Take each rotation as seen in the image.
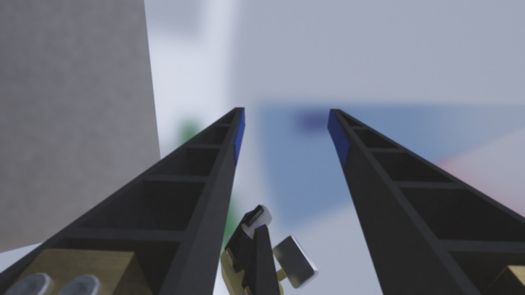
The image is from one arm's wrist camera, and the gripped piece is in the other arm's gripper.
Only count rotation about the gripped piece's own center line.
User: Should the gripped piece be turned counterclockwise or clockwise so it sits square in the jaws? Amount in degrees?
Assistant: 14 degrees clockwise
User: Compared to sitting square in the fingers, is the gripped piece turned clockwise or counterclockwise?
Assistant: Counterclockwise
